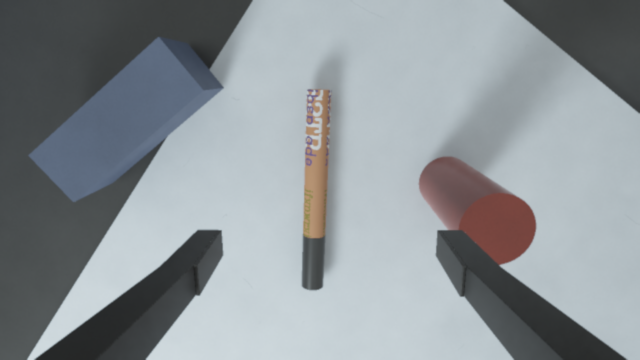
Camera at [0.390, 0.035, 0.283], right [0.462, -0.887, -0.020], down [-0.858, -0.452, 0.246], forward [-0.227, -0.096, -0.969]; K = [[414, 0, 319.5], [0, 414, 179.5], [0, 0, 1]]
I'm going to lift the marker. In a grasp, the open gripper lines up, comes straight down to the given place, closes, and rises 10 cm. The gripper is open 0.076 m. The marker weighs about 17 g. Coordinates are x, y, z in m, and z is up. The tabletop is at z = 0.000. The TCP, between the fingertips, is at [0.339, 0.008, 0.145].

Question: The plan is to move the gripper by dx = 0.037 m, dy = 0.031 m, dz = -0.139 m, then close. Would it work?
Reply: Yes.

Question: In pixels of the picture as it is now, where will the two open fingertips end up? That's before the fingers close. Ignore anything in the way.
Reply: [255, 93] and [371, 92]
